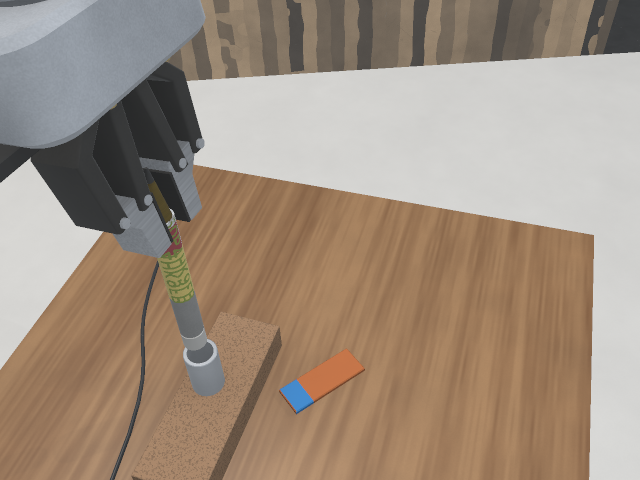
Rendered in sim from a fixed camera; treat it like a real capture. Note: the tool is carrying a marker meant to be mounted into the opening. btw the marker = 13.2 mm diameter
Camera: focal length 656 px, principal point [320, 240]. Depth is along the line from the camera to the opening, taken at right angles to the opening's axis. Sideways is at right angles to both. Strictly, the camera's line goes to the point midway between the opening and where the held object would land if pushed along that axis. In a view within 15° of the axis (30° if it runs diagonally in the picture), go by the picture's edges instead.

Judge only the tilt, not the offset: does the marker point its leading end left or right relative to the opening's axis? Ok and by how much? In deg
0 deg

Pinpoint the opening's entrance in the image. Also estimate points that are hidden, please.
[200, 351]

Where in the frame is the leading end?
[195, 341]

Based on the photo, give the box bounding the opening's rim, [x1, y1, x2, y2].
[186, 340, 213, 363]

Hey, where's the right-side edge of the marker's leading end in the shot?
[205, 338]

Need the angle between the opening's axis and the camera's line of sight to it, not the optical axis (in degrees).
37 deg

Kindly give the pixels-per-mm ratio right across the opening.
1.8

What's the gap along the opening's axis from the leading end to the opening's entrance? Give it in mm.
10.0 mm

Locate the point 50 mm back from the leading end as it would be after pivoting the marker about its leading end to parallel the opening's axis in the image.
[178, 283]

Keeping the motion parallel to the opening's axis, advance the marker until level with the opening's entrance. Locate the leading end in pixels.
[198, 351]
